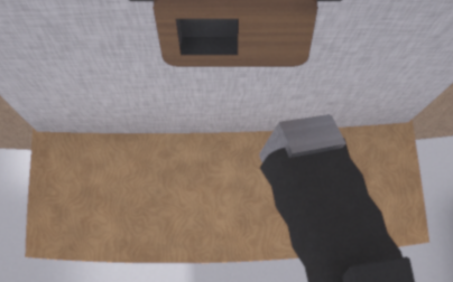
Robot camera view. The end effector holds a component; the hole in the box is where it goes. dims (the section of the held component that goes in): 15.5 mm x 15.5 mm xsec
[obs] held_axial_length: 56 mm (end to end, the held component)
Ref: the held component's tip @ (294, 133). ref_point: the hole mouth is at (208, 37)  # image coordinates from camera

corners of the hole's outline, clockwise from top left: (175, 18), (238, 18), (238, 55), (180, 55)
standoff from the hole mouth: 21.6 mm
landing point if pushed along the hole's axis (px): (289, 65)
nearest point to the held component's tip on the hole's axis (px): (205, 109)
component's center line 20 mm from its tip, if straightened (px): (298, 205)

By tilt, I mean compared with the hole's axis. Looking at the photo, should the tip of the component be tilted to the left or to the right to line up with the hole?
To the right.

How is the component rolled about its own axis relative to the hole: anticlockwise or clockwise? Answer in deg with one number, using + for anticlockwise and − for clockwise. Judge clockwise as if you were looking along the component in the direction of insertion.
-17

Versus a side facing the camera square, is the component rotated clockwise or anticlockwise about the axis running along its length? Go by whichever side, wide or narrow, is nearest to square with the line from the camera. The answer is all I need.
clockwise

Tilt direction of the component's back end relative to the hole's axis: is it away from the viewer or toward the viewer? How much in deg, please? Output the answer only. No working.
toward, 1°

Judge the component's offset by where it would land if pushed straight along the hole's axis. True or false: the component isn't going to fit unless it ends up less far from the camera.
True

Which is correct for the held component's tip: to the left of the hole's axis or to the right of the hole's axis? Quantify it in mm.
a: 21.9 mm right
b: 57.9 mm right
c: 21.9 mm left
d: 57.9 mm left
a

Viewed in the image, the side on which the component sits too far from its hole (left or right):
Right
